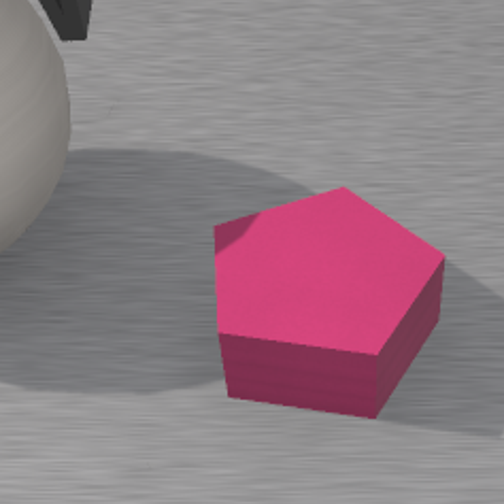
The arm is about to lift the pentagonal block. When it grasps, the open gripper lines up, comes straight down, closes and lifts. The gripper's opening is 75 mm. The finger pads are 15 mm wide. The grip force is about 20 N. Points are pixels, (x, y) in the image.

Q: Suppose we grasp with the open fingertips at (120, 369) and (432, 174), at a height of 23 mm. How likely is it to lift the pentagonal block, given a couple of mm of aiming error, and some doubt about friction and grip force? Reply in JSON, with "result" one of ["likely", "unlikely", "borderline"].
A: {"result": "unlikely"}
